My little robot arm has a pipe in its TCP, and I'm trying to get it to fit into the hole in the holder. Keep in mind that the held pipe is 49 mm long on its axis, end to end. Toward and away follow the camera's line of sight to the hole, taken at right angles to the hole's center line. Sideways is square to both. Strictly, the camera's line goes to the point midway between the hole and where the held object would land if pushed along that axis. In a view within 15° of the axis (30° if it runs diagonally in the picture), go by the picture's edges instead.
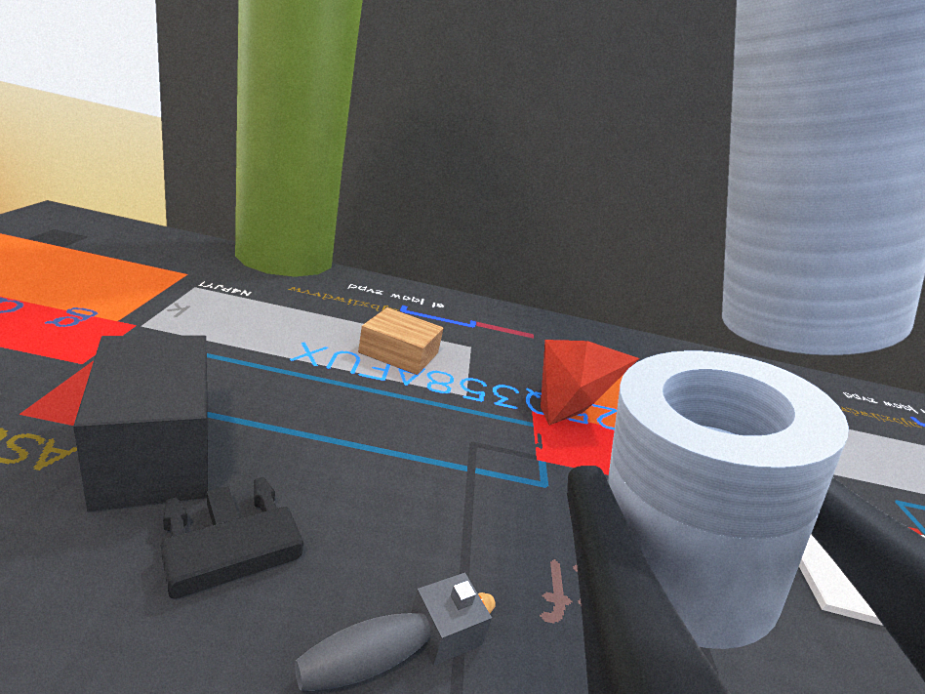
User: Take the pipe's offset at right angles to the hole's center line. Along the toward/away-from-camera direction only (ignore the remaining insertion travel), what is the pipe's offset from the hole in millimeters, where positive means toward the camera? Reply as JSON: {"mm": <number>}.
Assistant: {"mm": 14.2}
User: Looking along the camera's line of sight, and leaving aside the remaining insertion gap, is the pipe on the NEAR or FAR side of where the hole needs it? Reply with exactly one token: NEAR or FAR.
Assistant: NEAR
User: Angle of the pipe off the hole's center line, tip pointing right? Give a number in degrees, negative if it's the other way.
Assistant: 7.5
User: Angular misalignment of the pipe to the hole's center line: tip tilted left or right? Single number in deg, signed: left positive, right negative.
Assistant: -7.5
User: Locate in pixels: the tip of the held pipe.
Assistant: (810, 316)
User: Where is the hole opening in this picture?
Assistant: (726, 399)
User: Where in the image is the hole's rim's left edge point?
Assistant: (664, 383)
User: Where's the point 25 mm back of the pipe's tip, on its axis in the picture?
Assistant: (845, 36)
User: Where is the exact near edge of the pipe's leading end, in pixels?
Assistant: (805, 353)
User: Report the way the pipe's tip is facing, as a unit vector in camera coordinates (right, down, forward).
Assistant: [0.18, 0.88, 0.44]
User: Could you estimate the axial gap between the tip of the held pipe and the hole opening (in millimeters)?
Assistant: 20.2 mm
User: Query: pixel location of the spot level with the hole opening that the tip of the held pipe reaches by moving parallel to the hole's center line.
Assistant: (763, 470)
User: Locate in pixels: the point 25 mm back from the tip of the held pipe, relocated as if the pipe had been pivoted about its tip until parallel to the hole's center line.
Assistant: (895, 30)
